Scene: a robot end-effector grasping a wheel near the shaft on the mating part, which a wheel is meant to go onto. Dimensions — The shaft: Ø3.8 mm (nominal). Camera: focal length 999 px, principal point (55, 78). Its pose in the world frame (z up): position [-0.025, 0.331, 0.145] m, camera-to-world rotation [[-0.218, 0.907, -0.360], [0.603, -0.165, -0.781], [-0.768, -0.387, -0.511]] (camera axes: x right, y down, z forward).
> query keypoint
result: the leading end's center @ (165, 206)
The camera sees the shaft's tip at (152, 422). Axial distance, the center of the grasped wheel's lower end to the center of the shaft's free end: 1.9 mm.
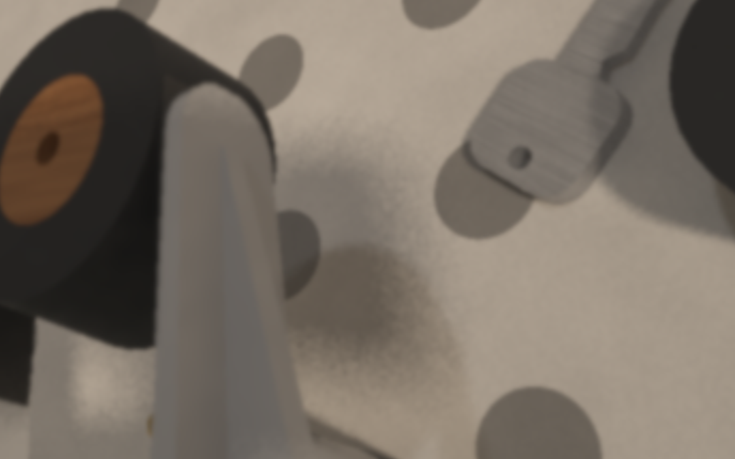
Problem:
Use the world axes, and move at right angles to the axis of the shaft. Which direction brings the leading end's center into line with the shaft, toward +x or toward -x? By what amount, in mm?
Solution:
28.7 mm +x
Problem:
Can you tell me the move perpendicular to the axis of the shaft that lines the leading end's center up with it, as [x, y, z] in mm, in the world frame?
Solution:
[28.7, 3.0, 0.0]
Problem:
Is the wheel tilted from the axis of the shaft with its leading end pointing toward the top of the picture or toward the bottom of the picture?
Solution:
down
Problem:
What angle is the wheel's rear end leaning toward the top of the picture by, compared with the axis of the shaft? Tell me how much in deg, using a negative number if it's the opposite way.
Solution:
2
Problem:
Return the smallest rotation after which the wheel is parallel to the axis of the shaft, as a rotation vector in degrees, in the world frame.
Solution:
[0, 2, 0]
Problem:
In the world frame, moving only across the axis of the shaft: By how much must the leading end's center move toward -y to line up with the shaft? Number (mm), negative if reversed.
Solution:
-3.0
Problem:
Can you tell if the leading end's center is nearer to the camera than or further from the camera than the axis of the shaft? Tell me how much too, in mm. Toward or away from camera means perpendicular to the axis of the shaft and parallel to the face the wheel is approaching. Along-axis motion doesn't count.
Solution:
9.3 mm further
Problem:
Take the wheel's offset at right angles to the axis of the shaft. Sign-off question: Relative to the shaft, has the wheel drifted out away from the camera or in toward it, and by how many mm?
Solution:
Out away from the camera, 9.3 mm
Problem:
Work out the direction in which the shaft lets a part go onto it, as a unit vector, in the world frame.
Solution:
[0.00, 0.00, -1.00]
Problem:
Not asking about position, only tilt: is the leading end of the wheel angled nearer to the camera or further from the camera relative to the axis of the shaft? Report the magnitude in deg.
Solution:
1 degree nearer
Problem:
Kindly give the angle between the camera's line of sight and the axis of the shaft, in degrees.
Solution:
47
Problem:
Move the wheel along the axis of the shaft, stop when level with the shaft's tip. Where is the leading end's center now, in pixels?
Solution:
(175, 211)
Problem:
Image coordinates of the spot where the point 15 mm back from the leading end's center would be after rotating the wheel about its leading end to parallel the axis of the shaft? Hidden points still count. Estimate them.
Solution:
(84, 170)
